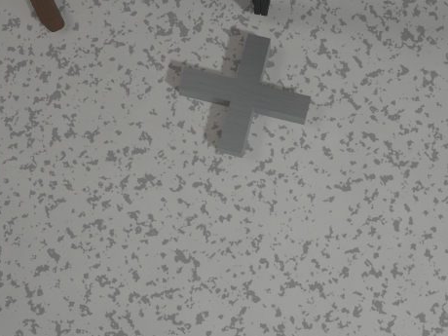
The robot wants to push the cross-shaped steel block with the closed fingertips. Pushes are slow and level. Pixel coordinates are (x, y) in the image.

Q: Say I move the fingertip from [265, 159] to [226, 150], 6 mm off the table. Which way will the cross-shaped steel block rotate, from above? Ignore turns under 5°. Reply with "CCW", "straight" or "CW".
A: CW
